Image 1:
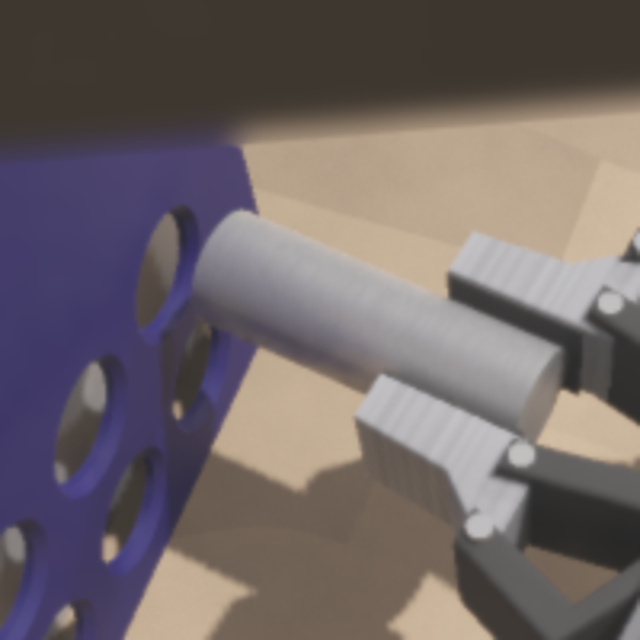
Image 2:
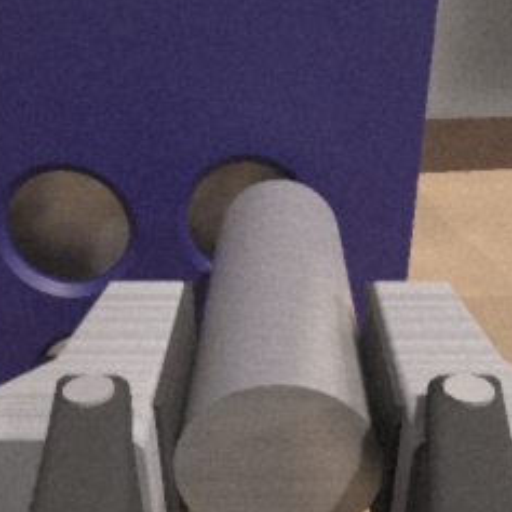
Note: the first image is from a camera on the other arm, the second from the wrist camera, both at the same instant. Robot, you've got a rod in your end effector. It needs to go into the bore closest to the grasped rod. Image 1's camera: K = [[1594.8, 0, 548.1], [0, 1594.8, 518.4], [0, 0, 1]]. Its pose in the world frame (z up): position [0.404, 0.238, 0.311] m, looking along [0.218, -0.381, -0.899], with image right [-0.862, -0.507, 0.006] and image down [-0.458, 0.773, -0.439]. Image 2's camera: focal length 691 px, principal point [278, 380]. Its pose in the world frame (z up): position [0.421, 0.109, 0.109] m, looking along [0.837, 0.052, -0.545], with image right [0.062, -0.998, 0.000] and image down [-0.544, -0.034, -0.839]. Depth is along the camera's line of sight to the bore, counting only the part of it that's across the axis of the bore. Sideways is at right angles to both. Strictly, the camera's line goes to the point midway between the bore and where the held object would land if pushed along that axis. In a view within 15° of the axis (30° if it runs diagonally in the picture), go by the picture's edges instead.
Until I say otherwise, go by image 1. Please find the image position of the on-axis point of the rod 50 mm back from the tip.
[457, 369]
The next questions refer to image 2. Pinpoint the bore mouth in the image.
[245, 223]
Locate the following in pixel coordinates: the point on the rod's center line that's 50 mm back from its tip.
[278, 385]
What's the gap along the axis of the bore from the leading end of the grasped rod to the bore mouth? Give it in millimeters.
9.2 mm
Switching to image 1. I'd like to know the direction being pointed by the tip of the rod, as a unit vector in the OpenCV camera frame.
[-0.89, -0.41, 0.19]
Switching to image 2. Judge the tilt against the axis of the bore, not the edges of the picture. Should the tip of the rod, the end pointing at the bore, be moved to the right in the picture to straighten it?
No
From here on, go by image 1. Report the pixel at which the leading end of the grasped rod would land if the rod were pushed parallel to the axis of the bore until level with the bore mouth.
[179, 254]
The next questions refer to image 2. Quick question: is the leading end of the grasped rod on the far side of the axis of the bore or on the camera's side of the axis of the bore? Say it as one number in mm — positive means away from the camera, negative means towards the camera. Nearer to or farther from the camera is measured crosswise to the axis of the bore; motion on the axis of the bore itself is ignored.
2.0
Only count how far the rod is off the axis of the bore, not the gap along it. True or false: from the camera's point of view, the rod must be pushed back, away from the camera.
False
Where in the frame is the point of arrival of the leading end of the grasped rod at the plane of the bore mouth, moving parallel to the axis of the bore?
[270, 222]
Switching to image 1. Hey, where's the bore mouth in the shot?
[168, 275]
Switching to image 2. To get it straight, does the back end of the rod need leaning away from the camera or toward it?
Away from the camera
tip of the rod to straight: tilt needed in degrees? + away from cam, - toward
-3°
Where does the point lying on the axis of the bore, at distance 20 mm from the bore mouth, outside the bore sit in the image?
[259, 262]
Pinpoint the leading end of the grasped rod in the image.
[278, 239]
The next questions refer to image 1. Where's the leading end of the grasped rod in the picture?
[225, 266]
